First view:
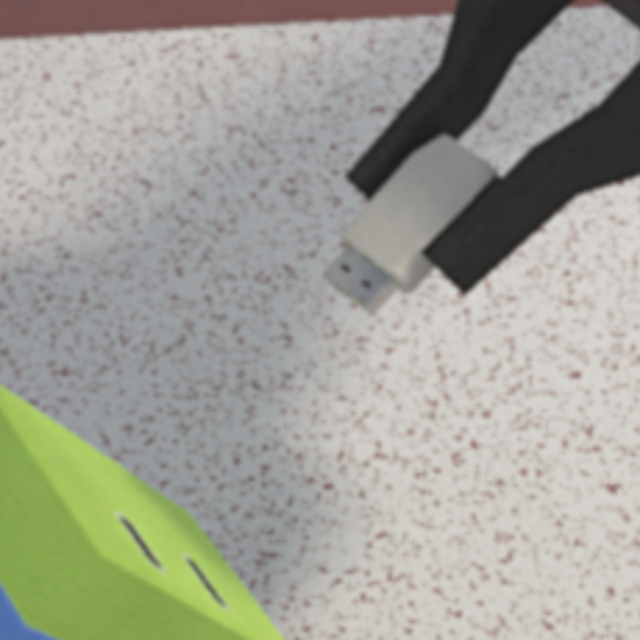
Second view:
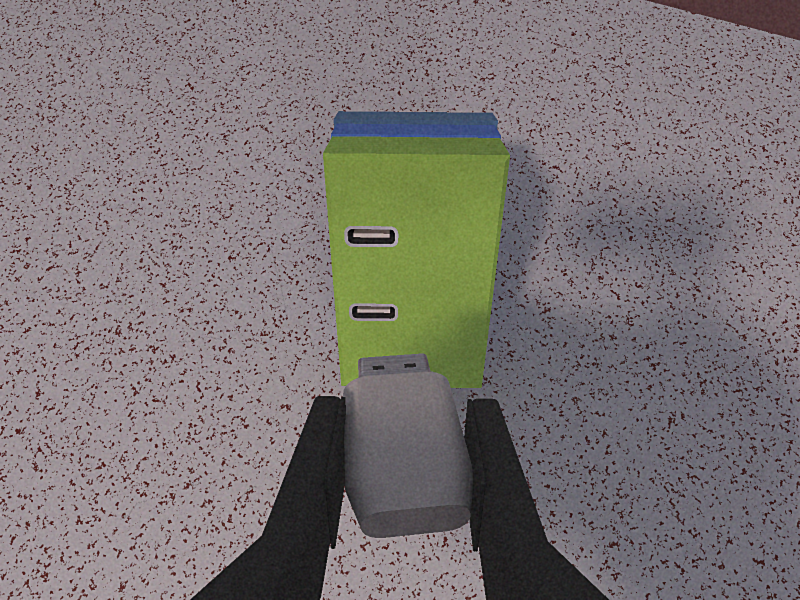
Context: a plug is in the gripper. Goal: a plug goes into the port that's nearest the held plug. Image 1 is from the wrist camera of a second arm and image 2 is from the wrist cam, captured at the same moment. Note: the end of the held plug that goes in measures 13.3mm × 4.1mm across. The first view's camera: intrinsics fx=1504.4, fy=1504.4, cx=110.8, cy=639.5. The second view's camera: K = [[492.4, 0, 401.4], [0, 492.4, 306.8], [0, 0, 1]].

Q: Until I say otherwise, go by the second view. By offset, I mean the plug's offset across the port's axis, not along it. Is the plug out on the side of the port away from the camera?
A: No
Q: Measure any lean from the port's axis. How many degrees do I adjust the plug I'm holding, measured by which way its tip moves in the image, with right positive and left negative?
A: 8°
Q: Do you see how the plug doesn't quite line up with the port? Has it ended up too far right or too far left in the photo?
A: It's ended up too far right.
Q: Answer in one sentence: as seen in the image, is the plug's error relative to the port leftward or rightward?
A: Its error is rightward.
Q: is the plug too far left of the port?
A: no
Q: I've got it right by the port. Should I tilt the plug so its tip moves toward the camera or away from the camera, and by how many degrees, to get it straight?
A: Tip away from the camera, 2°
